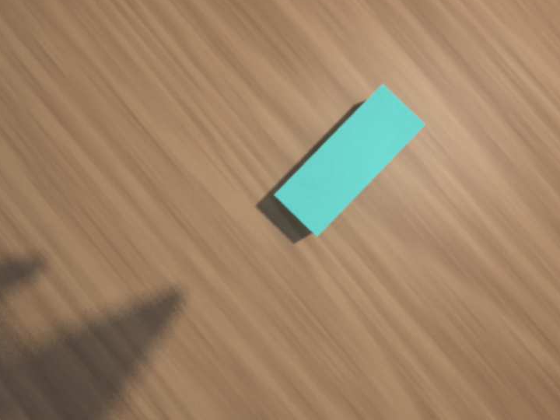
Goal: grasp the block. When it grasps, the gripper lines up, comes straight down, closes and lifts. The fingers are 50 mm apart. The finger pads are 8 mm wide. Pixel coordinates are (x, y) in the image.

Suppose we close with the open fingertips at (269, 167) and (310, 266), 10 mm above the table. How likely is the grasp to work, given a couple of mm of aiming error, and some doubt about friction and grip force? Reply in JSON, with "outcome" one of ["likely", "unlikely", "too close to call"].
{"outcome": "unlikely"}
